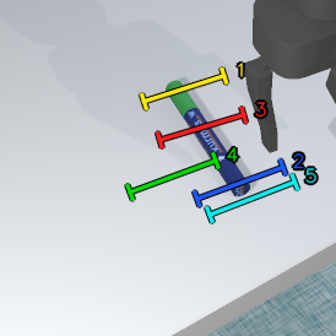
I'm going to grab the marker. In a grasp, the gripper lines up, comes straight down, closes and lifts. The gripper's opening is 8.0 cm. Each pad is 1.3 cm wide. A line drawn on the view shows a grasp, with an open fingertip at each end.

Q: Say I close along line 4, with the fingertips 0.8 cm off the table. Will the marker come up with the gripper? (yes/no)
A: no
